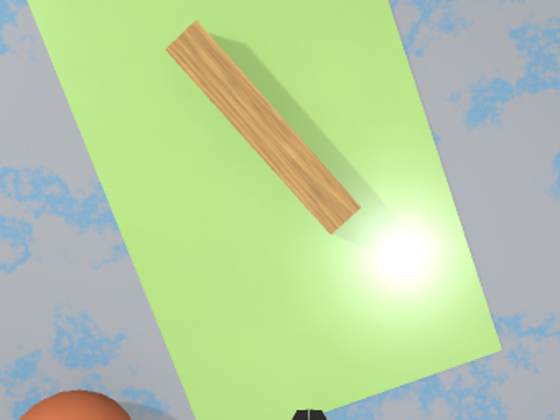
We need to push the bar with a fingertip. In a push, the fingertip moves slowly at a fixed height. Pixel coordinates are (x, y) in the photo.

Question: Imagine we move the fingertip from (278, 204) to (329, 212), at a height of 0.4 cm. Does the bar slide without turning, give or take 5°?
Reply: No
